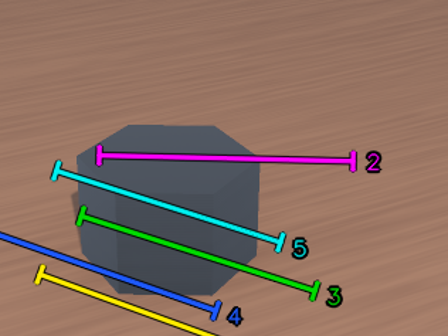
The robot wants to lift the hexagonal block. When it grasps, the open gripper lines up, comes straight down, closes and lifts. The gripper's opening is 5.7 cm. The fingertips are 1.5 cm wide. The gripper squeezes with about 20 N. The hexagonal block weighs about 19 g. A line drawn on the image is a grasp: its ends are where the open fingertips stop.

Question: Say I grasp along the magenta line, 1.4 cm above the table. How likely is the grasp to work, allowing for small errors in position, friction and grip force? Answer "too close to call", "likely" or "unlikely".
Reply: unlikely
